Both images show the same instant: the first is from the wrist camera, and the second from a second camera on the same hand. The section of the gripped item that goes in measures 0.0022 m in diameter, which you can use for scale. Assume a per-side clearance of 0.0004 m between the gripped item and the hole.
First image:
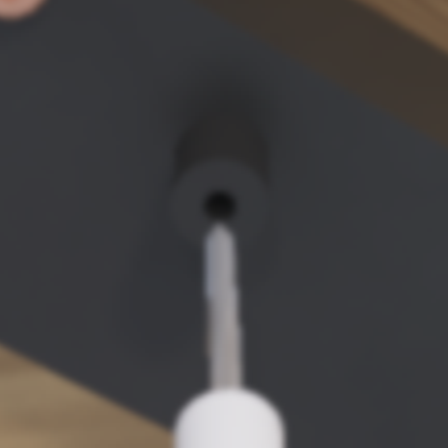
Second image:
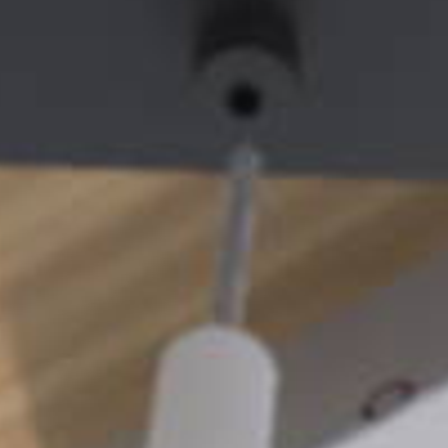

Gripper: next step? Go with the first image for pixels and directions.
Swing the gripped item's tail end 2° left, pivoting on its tip. Shift the gripped item 0.8 mm away from the camera. Then push it straight in.
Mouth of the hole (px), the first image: (220, 206)
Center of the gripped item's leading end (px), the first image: (218, 225)
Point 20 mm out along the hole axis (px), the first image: (214, 321)
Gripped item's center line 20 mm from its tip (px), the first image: (224, 346)
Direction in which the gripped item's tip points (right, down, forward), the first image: [0.02, -0.65, 0.76]
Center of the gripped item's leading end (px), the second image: (247, 140)
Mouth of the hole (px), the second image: (244, 100)
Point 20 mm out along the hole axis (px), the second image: (237, 224)
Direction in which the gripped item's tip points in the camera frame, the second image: [0.14, -0.67, 0.73]
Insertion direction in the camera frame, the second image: [0.11, -0.65, 0.75]
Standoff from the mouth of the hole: 5.3 mm
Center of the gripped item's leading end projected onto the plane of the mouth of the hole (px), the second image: (249, 109)
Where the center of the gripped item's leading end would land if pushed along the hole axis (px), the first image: (220, 197)
